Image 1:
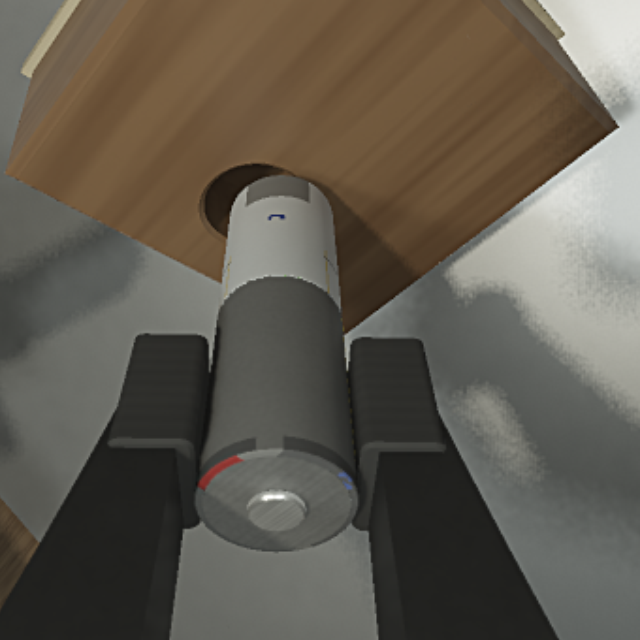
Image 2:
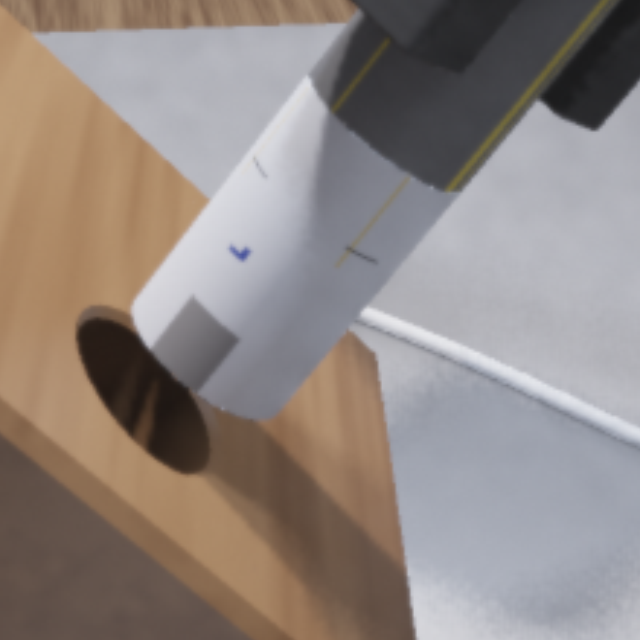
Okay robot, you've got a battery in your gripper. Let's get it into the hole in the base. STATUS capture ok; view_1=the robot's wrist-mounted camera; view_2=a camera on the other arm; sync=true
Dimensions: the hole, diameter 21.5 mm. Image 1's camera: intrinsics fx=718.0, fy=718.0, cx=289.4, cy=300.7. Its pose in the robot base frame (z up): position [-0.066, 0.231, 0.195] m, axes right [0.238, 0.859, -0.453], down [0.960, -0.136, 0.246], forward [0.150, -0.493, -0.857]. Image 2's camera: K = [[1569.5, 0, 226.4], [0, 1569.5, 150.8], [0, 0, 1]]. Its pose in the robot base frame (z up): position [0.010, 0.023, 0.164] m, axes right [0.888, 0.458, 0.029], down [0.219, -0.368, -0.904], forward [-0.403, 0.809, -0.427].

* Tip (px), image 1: [281, 220]
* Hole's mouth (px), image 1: [255, 208]
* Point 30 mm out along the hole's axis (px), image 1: [265, 315]
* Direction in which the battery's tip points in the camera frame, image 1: [0.00, -0.61, 0.79]
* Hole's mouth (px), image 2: [151, 389]
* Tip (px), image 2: [206, 356]
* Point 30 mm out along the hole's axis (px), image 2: [348, 227]
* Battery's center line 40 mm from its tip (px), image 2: [419, 88]
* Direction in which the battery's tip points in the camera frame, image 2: [-0.58, 0.76, 0.29]
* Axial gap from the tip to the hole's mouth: 5.5 mm
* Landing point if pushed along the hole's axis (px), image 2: [171, 384]
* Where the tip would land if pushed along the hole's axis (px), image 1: [279, 203]

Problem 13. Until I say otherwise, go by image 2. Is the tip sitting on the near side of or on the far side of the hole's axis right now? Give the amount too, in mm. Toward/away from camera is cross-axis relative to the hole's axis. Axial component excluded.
Far side, 5.1 mm

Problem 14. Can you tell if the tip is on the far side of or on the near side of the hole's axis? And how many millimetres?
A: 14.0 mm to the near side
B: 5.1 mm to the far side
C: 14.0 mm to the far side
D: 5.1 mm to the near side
B

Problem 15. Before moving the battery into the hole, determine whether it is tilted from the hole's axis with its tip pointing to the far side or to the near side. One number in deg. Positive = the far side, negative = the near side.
0.9

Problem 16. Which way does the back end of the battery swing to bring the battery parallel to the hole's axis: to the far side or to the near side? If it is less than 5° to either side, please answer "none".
none

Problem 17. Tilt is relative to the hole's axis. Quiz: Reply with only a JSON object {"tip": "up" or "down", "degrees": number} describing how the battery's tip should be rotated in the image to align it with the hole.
{"tip": "up", "degrees": 11.4}
